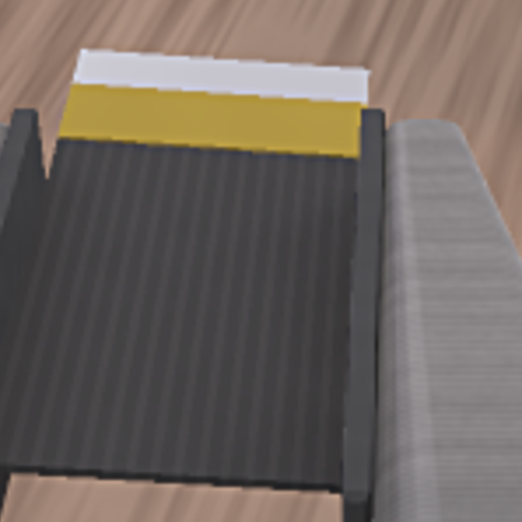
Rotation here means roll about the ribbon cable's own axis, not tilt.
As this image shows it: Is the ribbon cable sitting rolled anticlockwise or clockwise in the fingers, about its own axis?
Clockwise
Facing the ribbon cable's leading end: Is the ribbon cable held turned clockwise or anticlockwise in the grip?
Anticlockwise
